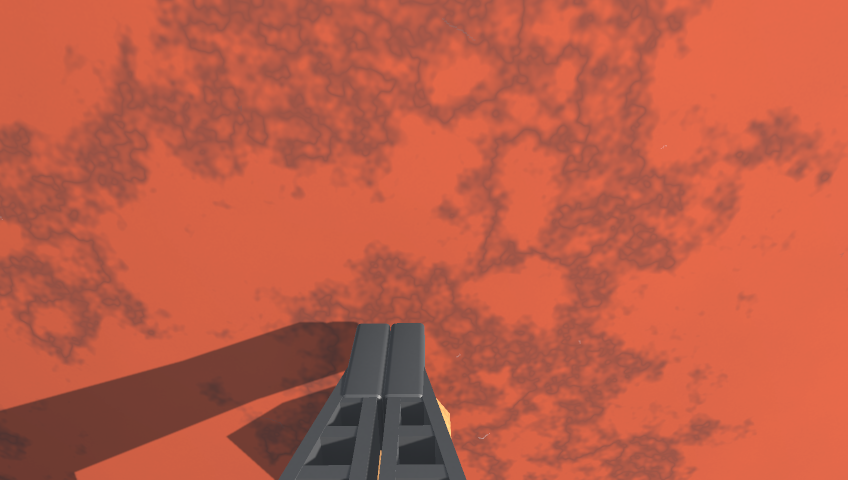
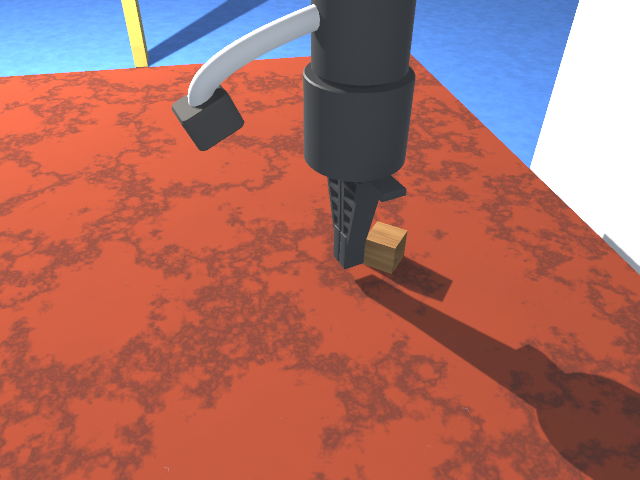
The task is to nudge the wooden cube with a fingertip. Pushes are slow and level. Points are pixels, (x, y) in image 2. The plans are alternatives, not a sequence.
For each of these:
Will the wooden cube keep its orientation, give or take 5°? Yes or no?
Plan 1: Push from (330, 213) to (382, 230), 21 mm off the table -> No
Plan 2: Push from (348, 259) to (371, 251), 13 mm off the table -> No
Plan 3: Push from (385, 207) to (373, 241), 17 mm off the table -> No
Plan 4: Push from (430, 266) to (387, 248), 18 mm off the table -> No
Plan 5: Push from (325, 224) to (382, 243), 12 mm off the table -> No
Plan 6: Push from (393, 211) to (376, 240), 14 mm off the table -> No
